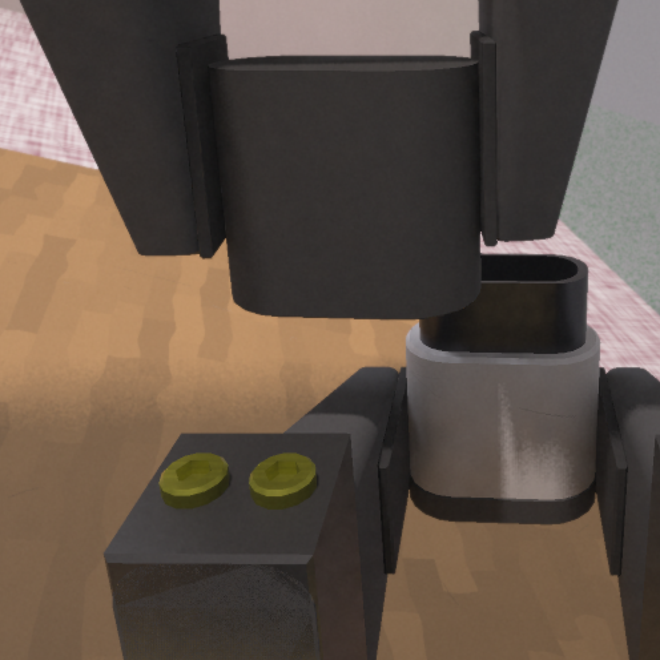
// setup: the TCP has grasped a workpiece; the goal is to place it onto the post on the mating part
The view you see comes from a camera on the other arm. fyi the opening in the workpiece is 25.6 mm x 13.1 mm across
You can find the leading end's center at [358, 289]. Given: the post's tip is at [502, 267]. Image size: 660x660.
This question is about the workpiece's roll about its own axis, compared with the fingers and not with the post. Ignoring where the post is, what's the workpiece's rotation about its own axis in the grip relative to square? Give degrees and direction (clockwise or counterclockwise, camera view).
11° clockwise
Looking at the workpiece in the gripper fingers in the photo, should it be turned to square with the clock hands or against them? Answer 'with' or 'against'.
against
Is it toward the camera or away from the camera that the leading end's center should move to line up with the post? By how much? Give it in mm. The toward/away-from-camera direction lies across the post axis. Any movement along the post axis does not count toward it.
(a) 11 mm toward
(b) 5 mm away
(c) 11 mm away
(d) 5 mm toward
c
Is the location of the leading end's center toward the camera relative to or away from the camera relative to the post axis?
toward
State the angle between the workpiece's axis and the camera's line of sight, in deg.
68°
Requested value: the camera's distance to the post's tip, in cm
10.8 cm
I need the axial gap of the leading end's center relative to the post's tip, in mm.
2 mm
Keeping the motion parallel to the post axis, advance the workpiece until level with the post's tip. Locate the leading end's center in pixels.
[359, 304]
